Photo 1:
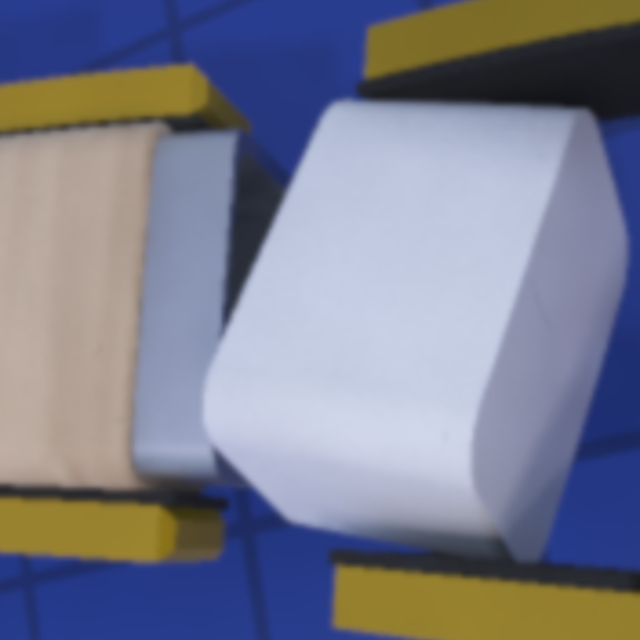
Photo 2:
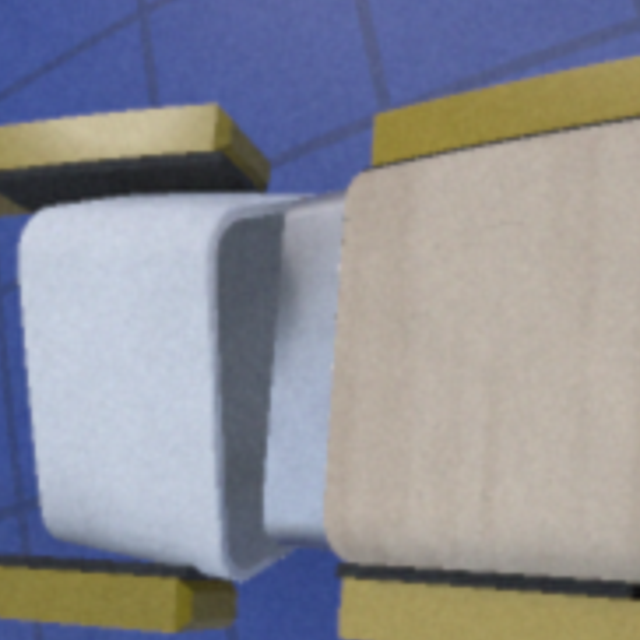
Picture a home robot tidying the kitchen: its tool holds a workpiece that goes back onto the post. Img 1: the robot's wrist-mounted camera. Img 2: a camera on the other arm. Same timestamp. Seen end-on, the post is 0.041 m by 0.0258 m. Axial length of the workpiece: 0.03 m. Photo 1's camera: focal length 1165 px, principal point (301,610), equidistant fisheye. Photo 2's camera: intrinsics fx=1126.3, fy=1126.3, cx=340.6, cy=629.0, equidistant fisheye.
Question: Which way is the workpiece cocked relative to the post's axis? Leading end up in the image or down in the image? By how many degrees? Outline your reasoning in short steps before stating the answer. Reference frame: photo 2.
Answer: Leading end at (286,384)
20 mm back along its center line: (160,369)
If it were straight, that would be at (180,394)
The difference has a component of 26.0 px up in the image
At about 7.36 px/mm, that's 26.0 / 7.36 = 3.5 mm
Its back end leans asin(3.5 / 20) = 10° that way, so its leading end points down in the image
Answer: 10° down
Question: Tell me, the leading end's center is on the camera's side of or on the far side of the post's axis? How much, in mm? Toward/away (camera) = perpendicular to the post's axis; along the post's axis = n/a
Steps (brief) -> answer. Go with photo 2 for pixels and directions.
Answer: Photo 2: leading end at (286,384), post at (348,381)
Photo 1: leading end at (320,310), post at (259,315)
Let g be the gap along the axis, d the offset away from photo 2's camera, and s the offset downward in photo 2
s ≈ -0.3 mm
In photo 2 it looks 7.7 mm out along the axis: 0.76 g - 0.65 d = 7.7
In photo 1 it looks 7.0 mm out along the axis: 0.95 g + 0.29 d + 0.13 s = 7.0
Solving: g = 8.1 mm, d = -2.3 mm
Answer: 2.3 mm to the camera's side
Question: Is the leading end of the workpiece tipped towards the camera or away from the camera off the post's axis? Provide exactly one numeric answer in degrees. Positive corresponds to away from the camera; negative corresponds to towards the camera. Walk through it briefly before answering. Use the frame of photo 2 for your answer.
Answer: Leading end at (286,384)
20 mm back along its center line: (160,369)
If it were straight, that would be at (180,394)
The difference has a component of 21.5 px towards the camera
At about 5.63 px/mm, that's 21.5 / 5.63 = 3.8 mm
Its back end leans asin(3.8 / 20) = 11° that way, so its leading end points away from the camera
Answer: +11
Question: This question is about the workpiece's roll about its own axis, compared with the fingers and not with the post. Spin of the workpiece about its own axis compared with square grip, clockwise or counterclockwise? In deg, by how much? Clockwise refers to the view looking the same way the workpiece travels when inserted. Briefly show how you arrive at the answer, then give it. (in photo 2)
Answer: Across its leading end, its midline runs from (282,200) to (290,554)
Square in the fingers, that would run from (320,208) to (253,564)
So it's rolled about 22° clockwise
Answer: 22° clockwise
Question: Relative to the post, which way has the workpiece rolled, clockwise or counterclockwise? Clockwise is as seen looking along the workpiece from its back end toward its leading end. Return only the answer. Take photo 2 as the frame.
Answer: clockwise
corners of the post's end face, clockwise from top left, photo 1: (236,119), (299,184), (280,489), (211,478)
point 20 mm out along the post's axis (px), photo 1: (423,317)
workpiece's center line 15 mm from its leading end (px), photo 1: (437,324)
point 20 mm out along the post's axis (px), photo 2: (234,391)
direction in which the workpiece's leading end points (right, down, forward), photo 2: [0.87, 0.21, -0.45]
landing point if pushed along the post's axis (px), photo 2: (335,379)
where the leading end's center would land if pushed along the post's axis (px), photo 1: (253,310)
